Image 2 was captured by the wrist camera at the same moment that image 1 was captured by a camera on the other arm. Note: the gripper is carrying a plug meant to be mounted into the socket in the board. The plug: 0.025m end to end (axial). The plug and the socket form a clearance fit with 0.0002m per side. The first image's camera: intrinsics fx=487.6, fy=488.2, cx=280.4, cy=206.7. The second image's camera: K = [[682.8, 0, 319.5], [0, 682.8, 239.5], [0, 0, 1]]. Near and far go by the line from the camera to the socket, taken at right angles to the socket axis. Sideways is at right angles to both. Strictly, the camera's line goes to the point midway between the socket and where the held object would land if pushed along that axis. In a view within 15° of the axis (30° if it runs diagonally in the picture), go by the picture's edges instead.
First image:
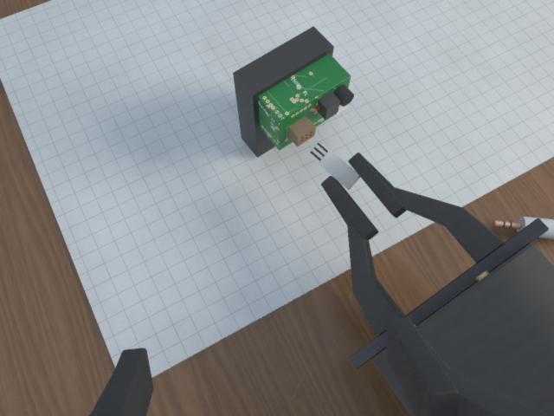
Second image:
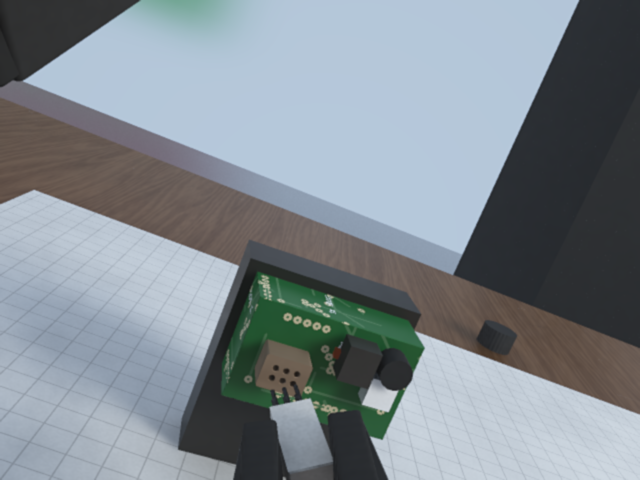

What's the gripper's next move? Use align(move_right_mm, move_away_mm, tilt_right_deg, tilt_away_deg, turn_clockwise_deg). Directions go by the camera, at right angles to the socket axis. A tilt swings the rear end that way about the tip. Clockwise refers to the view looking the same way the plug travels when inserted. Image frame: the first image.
align(0.5, -0.4, -7, -9, 26)
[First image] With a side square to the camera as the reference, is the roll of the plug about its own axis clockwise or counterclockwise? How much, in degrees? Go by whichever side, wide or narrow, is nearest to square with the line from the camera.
Unclear from this view: somewhere between 14° clockwise and 22° counterclockwise. A closer look or another angle would help.
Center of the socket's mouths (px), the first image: (306, 136)
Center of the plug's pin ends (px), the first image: (314, 147)
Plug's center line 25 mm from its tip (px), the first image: (354, 182)
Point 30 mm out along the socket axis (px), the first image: (346, 181)
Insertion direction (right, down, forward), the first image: [-0.60, -0.74, 0.32]
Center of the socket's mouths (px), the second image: (284, 376)
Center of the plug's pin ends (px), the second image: (284, 393)
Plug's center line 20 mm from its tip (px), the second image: (305, 459)
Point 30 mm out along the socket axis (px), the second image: (296, 454)
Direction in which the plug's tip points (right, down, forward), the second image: [-0.25, -0.43, 0.87]
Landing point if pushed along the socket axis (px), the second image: (282, 377)
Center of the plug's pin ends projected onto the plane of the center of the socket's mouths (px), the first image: (305, 137)
